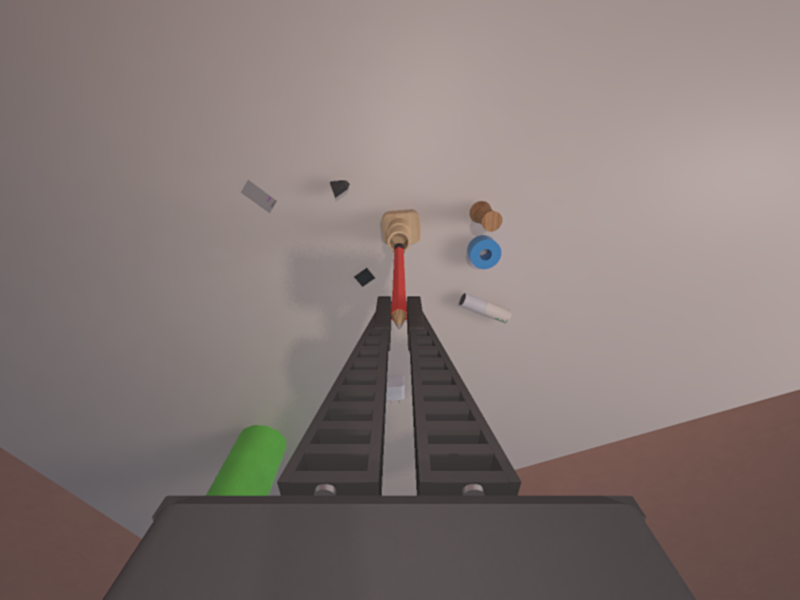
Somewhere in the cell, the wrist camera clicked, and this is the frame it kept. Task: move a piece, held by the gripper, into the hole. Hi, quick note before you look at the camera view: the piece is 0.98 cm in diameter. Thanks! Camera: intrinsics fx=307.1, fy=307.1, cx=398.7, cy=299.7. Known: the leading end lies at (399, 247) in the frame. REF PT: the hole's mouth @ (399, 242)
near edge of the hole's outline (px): (399, 233)
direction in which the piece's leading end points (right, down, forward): [0.00, -0.45, 0.89]
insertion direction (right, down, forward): [0.00, -0.45, 0.89]
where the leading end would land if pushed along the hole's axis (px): (399, 245)
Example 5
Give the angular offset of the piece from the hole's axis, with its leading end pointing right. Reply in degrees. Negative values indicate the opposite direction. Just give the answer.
0
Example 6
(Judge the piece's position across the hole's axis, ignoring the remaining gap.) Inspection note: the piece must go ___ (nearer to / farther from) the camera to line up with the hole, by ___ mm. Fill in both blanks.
Nearer to, 3 mm
